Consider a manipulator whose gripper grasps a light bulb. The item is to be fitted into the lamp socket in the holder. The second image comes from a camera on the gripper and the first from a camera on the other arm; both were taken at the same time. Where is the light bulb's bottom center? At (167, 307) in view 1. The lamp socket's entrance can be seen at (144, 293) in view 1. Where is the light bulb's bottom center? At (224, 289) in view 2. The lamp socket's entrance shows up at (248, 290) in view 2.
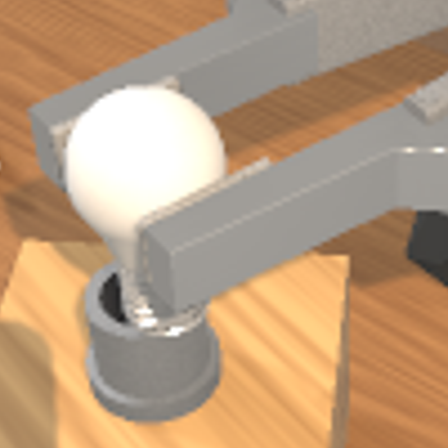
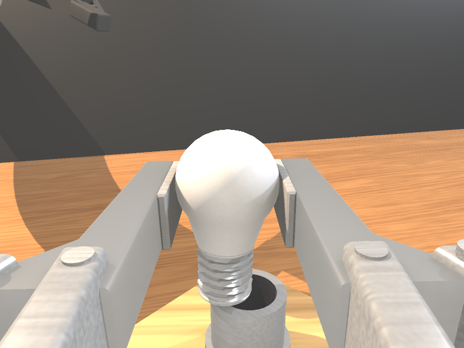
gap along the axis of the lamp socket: 1 mm

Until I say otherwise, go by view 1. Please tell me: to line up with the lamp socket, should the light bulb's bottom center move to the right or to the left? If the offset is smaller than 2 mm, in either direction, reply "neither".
left

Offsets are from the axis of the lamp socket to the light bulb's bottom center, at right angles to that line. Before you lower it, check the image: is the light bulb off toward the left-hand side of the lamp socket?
No
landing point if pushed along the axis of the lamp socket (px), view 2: (224, 292)
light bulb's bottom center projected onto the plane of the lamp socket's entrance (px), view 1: (168, 312)
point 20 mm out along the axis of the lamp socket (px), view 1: (133, 219)

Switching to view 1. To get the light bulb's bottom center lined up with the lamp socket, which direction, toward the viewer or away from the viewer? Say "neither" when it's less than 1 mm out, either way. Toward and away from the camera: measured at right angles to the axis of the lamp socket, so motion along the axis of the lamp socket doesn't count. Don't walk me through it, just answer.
away

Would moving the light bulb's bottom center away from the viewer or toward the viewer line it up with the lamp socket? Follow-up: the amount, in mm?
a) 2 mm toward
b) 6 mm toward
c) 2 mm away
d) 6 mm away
d
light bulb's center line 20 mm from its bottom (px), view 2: (226, 231)

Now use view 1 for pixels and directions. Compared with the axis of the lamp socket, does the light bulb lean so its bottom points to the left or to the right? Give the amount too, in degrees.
1° right
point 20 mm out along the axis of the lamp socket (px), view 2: (249, 233)
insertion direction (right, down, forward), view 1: [0.02, 0.74, 0.68]
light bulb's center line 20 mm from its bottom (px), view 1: (155, 231)
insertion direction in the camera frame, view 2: [0.00, 0.95, 0.33]

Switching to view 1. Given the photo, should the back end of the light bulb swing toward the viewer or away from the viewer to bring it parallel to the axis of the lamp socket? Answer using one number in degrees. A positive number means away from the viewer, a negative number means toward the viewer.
-2

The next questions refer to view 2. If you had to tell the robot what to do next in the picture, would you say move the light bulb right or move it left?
I'd say move it right.

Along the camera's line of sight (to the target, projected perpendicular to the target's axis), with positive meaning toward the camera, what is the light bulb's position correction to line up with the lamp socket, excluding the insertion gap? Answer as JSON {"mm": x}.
{"mm": -1}

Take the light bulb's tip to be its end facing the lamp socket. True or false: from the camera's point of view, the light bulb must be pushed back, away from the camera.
True
